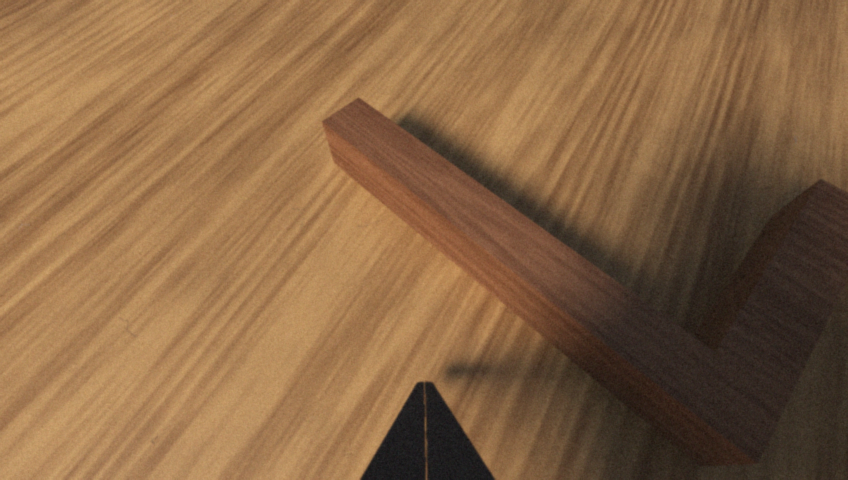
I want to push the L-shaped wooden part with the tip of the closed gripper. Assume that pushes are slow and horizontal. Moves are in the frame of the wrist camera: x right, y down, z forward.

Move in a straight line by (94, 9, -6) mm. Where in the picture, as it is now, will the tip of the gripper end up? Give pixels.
(770, 428)

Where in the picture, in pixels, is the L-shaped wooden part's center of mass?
(590, 264)

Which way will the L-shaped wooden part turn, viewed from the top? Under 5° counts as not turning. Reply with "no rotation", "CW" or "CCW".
CCW

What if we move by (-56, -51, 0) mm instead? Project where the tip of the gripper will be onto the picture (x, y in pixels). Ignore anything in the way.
(231, 211)

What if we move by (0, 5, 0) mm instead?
(424, 405)

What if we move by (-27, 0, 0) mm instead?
(332, 388)

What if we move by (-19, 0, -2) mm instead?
(356, 390)
